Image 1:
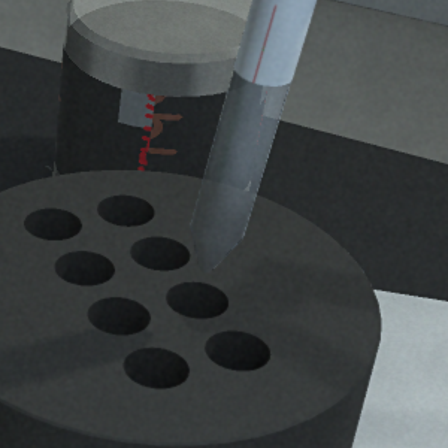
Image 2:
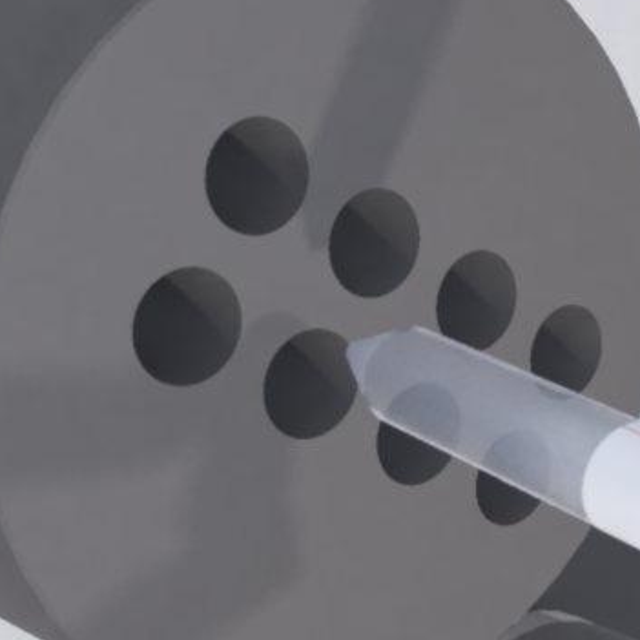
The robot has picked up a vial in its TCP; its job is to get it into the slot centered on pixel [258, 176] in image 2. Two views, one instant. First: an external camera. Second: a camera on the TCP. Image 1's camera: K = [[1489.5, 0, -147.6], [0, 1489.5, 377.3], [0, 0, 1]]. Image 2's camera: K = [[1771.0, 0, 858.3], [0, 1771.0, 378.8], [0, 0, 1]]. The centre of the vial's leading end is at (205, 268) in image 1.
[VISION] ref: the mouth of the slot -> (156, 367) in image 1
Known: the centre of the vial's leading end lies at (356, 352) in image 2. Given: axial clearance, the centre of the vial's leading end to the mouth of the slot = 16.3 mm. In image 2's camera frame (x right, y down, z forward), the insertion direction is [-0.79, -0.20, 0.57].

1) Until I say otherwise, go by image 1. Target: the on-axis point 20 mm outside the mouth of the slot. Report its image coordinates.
(166, 297)
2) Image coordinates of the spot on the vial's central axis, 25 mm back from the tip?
(232, 177)
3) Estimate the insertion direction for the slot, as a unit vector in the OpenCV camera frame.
[0.02, 0.77, 0.64]
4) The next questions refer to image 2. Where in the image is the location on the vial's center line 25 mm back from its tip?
(478, 408)
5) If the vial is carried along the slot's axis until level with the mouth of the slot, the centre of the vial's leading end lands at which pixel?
(276, 328)
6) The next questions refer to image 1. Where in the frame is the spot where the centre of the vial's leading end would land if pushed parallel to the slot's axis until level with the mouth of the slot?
(196, 324)
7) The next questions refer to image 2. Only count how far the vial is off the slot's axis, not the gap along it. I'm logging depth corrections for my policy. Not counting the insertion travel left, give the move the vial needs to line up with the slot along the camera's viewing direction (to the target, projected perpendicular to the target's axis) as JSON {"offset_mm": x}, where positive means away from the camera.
{"offset_mm": -8.5}
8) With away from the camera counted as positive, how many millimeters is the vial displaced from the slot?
8.5 mm
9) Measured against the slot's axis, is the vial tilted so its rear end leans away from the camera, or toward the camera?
toward
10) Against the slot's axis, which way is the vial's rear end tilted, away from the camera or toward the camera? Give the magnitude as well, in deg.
3° toward
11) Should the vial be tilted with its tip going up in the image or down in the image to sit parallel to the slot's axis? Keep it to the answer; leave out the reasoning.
down
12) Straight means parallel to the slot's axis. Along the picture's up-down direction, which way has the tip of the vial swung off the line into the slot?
Upward
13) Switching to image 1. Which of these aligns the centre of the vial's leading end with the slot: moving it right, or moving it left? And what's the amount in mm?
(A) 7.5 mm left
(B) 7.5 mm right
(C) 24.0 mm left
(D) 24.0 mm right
A
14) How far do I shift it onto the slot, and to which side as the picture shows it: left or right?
7.5 mm to the left
